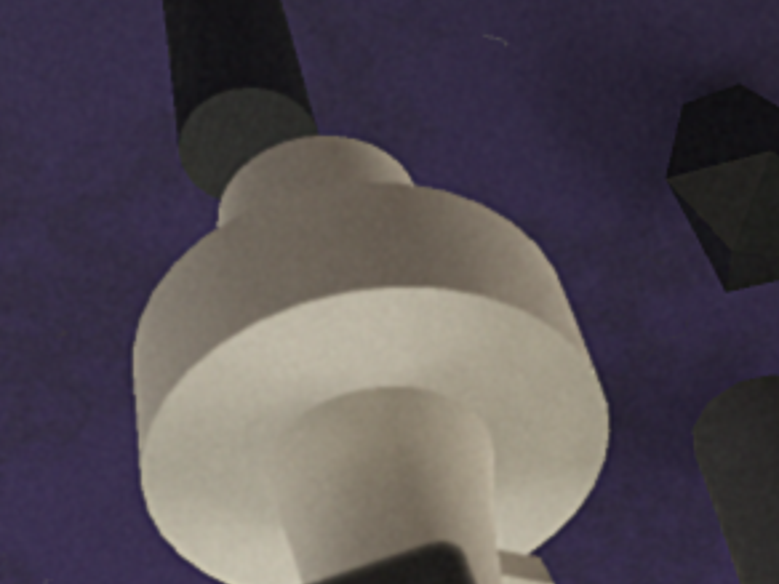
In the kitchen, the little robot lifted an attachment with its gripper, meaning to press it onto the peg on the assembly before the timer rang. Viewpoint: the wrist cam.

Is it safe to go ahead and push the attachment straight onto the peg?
No. Swing the attachment's tail end 2.9° toward the camera, pivoting on its leading end. Shift the attachment 6 mm left and 1 mm away from the camera. Then push it straight on.
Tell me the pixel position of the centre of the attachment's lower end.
[318, 217]
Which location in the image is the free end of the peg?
[249, 148]
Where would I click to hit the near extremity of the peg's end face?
[235, 89]
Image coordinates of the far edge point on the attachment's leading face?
[331, 290]
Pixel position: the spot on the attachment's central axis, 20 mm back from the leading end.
[352, 350]
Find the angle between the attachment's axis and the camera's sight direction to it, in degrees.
38.5°
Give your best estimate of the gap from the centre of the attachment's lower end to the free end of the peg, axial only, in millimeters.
16 mm
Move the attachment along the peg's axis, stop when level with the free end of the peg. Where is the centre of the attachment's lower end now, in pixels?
[299, 135]
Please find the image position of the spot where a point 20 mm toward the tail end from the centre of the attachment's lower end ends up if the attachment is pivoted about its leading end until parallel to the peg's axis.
[345, 343]
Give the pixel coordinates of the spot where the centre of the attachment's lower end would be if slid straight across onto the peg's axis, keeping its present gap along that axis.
[263, 230]
